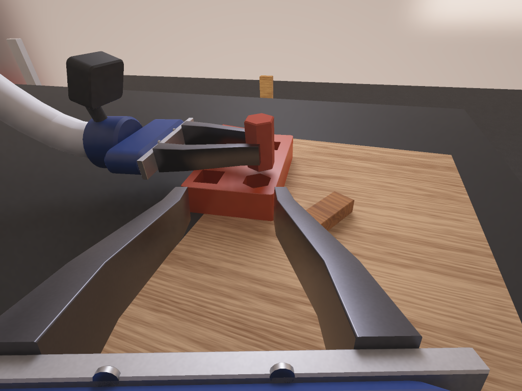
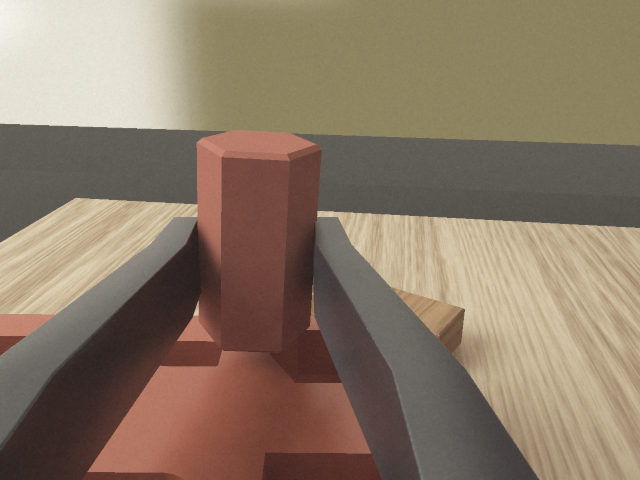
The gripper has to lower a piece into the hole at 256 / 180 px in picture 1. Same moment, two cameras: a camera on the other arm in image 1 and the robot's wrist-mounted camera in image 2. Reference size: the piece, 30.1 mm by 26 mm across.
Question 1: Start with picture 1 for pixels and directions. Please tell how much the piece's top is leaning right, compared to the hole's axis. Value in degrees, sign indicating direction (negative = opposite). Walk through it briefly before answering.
Tip at (261, 165)
50 mm back along its center line: (259, 119)
If it were straight, that would be at (259, 118)
The difference has a component of 0.4 px left
At about 1.05 px/mm, that's 0.4 / 1.05 = 0.4 mm
Its top leans asin(0.4 / 50) = 0° that way
=> 0
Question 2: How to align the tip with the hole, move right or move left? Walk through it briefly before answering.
Tip at (261, 165), hole at (256, 180)
Gap along the axis ≈ 7.8 mm
Pushed straight in, it lands at (261, 171)
Its miss has a component of 5.0 px right
Scale that way ≈ 0.96 px/mm
Offset = 5.0 / 0.96 = 5.2 mm
=> Left
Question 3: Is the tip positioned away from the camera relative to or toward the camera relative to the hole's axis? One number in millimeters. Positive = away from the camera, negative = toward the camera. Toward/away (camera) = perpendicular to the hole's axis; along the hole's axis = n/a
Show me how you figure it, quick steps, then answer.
Picture 1: tip at (261, 165), hole at (256, 180)
Picture 2: tip at (254, 328), hole at (324, 354)
Let g be the gap along the axis, d the offset away from picture 1's camera, and s the offset to the right in picture 1
s ≈ 5.2 mm
In picture 1 it looks 16.0 mm out along the axis: 0.86 g + 0.51 d - 0.01 s = 16.0
In picture 2 it looks -19.1 mm across the axis (right is positive): -0.96 d - 0.26 s = -19.1
Solving: g = 7.7 mm, d = 18.5 mm
=> 18.5
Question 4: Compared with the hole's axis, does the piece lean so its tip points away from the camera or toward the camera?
Away
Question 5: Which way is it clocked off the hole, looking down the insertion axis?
Counterclockwise
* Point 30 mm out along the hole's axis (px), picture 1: (255, 153)
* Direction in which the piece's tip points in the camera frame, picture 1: [0.04, 0.80, 0.59]
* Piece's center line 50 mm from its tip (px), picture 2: (259, 146)
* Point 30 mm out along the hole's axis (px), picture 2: (326, 254)
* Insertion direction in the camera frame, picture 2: [-0.01, 0.93, 0.36]
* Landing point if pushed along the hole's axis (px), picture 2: (255, 352)
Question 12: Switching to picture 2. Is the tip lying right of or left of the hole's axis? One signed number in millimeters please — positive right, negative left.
-19.0
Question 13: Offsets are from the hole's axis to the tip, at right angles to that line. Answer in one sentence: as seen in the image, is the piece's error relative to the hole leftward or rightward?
Its error is leftward.
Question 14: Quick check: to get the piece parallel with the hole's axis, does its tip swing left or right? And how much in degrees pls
Right, 3°
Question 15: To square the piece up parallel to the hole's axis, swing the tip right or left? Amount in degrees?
Right, 3°
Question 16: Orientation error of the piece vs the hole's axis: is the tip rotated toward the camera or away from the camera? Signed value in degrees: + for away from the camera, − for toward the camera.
0
